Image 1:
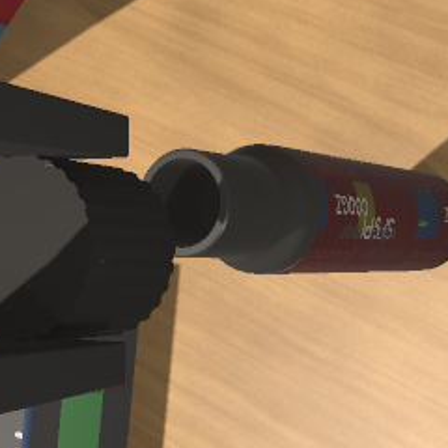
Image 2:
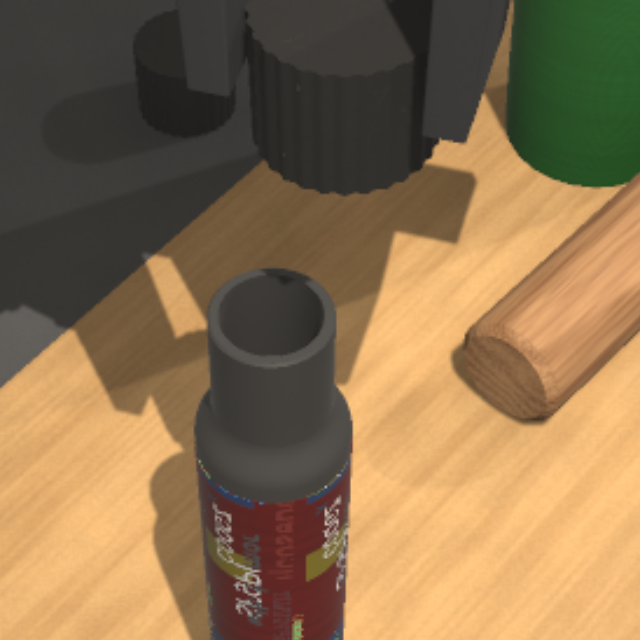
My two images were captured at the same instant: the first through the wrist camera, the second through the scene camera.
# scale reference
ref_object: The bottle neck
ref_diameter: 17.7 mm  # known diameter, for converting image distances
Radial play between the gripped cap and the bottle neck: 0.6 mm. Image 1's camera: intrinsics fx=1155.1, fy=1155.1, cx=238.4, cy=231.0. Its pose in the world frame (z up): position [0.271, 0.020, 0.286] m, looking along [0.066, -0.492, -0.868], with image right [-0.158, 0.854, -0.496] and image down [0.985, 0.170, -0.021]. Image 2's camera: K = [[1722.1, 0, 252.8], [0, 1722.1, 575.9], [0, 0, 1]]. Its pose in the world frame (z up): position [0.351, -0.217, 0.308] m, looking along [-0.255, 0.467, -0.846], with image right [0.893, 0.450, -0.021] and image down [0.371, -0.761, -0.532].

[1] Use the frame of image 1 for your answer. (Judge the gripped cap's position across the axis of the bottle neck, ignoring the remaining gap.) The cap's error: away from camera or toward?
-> Toward the camera.
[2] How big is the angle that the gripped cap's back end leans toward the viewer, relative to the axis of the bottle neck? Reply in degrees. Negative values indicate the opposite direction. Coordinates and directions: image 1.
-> -0.1
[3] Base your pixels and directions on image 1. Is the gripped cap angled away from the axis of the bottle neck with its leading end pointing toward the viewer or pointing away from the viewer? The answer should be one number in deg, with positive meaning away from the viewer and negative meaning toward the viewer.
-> -0.1
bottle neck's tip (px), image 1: x=181, y=203
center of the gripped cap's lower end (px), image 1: x=104, y=251
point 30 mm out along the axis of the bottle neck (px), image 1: x=64, y=193
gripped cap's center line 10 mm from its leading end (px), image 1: x=57, y=249
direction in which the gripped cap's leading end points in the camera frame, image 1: [0.50, 0.04, 0.87]
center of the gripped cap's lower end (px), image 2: x=346, y=127
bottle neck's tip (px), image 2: x=271, y=315
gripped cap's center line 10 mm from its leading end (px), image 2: x=346, y=62
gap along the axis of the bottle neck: 29.8 mm
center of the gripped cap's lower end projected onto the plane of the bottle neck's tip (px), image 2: x=340, y=291
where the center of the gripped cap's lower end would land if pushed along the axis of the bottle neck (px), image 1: x=216, y=252
